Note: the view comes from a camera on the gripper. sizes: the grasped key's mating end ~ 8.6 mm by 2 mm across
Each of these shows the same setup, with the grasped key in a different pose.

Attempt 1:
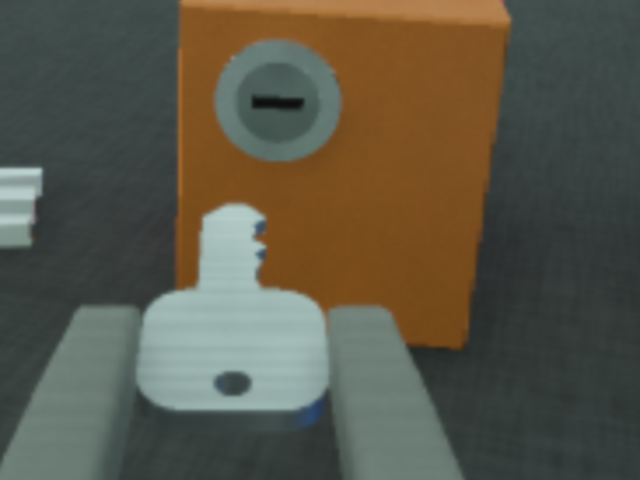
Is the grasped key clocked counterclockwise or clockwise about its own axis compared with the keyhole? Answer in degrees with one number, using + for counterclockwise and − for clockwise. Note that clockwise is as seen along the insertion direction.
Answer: 1.4

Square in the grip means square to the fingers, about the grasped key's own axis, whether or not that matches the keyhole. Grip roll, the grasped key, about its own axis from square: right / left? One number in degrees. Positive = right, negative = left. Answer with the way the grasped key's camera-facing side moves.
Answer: 0.0

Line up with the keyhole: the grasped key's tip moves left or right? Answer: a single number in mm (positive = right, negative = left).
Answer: 2.4

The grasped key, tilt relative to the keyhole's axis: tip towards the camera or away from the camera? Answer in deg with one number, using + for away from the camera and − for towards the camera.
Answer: -5.9

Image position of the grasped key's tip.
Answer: (236, 211)

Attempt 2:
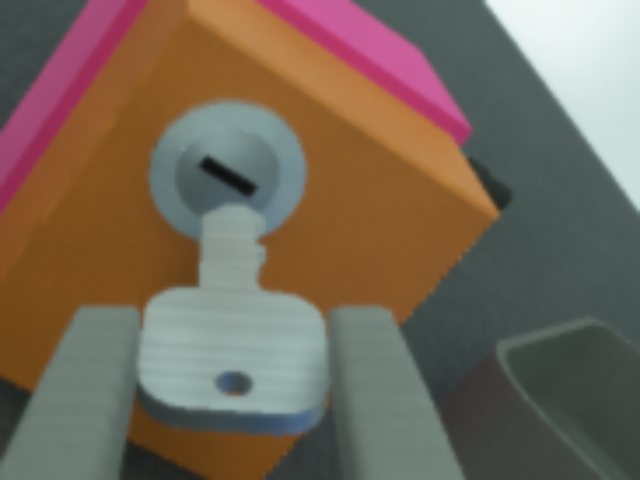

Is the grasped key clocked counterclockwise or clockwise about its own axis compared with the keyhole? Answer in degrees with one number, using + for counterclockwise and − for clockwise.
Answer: 31.1

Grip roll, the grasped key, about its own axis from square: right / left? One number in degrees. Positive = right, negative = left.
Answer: 4.6

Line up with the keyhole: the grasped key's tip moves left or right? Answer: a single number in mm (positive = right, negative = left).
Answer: -0.4

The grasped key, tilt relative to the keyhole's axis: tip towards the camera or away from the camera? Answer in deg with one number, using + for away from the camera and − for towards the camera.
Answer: -3.9

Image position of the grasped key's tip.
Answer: (236, 211)

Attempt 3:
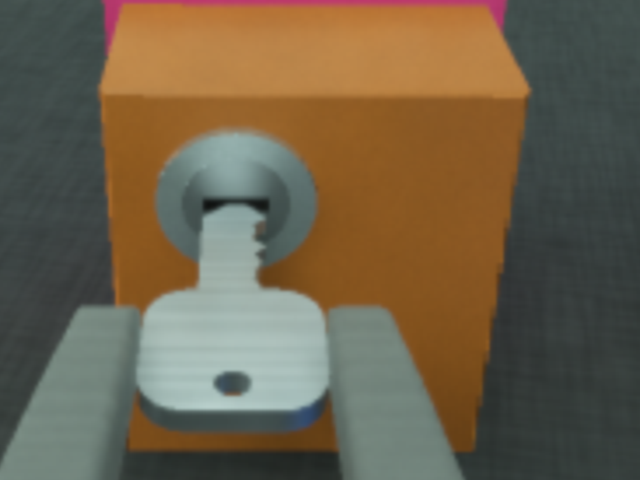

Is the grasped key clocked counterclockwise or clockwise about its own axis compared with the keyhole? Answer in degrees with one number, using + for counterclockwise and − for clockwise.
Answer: 0.0

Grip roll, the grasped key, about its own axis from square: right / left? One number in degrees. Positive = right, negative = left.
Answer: 0.0

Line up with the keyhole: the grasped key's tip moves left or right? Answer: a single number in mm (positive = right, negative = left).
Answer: 0.0

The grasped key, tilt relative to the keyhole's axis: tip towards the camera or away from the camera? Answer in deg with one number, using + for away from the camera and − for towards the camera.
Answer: 0.0

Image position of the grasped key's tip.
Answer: (236, 211)

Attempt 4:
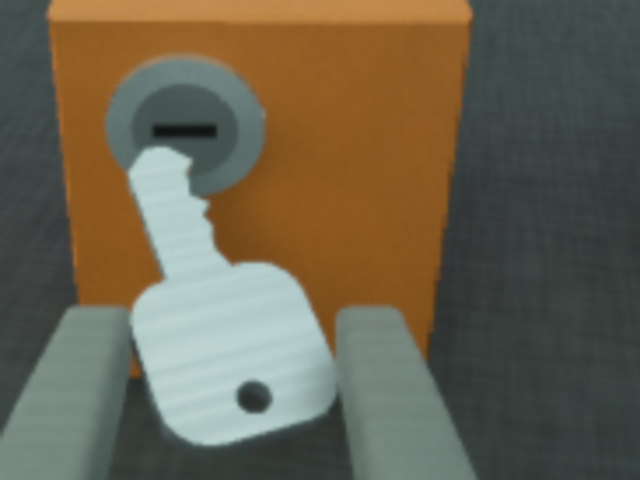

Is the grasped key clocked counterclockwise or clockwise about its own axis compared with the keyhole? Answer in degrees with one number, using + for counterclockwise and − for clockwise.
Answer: -5.0

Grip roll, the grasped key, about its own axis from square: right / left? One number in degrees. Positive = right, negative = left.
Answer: 9.0

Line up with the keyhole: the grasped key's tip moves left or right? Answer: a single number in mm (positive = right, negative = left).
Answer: 3.7

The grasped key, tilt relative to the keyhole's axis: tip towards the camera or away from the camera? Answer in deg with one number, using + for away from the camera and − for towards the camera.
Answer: -19.0

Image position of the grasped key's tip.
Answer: (154, 153)

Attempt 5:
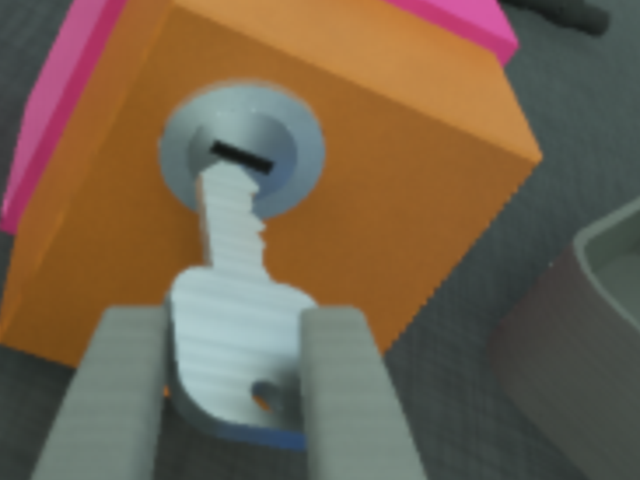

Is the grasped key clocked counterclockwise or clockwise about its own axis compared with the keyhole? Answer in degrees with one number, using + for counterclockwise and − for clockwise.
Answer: 1.7

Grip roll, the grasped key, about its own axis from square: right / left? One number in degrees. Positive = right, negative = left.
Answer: 26.0

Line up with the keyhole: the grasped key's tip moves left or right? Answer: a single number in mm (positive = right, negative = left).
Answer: 2.1

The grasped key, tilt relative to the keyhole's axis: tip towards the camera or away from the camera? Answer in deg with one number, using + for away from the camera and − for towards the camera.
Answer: -9.3

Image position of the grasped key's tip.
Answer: (226, 169)

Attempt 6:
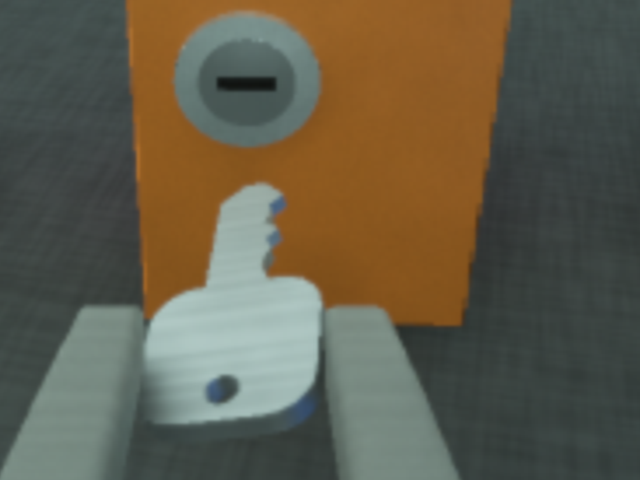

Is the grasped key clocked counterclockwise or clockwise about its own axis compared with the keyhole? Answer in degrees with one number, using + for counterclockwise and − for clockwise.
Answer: 16.2

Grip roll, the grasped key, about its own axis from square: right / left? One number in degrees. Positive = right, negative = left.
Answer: -16.6

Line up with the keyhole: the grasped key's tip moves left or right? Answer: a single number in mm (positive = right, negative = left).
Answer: -2.3

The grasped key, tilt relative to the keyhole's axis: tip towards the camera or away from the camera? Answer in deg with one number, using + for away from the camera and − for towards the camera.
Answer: -5.0

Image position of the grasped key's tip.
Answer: (257, 190)

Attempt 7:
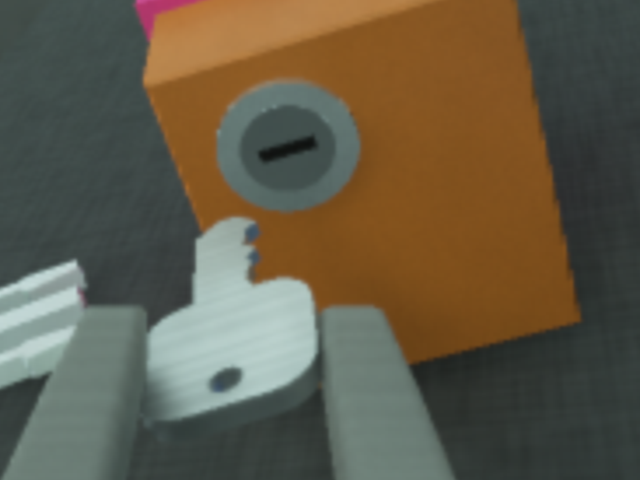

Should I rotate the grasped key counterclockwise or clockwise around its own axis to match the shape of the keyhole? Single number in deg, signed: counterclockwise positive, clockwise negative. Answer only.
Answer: -2.5

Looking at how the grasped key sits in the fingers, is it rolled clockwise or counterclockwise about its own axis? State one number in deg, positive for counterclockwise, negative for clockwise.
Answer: 20.4

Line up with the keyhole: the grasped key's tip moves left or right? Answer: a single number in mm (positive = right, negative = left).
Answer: 8.7

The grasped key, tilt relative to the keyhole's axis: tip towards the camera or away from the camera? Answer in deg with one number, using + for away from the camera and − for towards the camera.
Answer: 2.2

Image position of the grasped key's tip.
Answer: (229, 225)

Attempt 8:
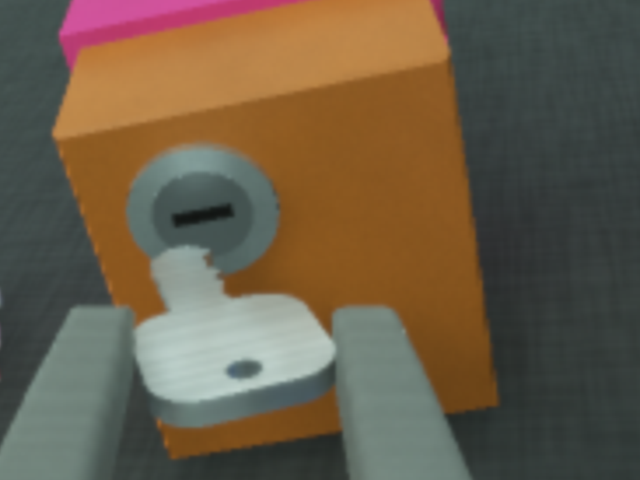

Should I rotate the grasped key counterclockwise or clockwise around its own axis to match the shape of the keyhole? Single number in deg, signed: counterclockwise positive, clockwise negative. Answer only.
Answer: 8.2

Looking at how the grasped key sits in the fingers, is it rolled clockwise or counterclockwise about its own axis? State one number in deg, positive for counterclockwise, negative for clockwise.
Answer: 6.4

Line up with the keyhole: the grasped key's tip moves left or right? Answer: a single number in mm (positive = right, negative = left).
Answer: 2.9

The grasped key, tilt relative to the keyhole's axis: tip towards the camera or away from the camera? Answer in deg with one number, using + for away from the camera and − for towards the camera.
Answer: 13.6

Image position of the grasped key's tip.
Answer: (178, 254)
